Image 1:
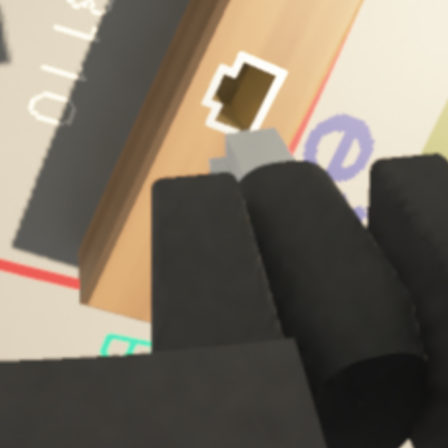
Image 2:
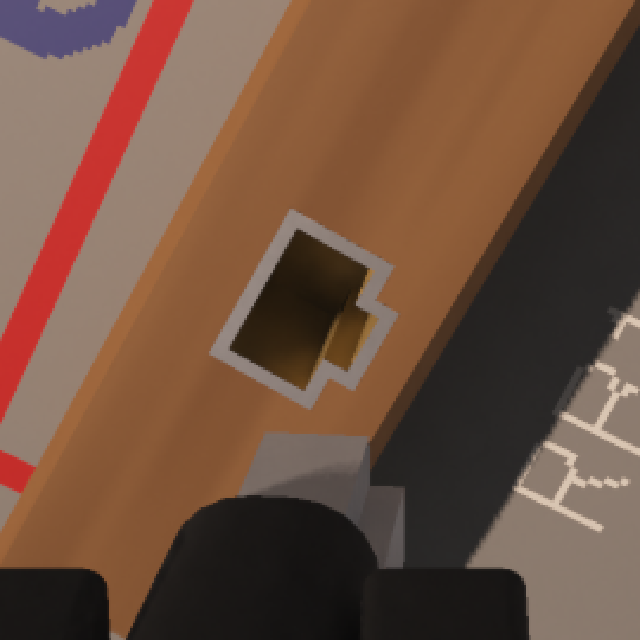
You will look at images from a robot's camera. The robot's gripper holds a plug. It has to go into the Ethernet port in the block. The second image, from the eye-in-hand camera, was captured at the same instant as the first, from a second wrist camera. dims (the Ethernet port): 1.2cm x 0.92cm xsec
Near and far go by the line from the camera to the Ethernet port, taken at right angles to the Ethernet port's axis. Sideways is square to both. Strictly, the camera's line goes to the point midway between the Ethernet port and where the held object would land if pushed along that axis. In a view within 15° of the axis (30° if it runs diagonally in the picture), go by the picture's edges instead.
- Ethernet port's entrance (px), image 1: [245, 98]
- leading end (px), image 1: [250, 169]
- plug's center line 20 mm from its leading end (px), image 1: [292, 257]
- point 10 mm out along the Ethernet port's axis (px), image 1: [260, 118]
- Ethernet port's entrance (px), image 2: [300, 310]
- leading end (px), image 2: [318, 517]
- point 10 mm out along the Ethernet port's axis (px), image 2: [276, 363]
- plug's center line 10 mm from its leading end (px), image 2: [291, 598]
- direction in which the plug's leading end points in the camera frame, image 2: [0.08, -0.19, 0.98]
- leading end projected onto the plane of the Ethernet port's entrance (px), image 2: [383, 329]
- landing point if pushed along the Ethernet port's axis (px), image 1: [208, 95]
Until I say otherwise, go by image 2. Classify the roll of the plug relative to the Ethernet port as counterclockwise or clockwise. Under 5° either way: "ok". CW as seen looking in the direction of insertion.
counterclockwise
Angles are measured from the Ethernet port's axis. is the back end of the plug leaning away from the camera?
no
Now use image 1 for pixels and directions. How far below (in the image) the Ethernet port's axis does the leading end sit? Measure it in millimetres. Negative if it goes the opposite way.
-1
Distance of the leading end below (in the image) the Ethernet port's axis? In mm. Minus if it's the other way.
-1
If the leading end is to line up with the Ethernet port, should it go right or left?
right
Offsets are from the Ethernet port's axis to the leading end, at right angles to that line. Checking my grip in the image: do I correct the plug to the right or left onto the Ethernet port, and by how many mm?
Right, 7 mm
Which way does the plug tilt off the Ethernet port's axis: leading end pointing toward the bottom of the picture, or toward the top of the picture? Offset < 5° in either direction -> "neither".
neither
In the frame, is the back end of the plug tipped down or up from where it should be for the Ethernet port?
down
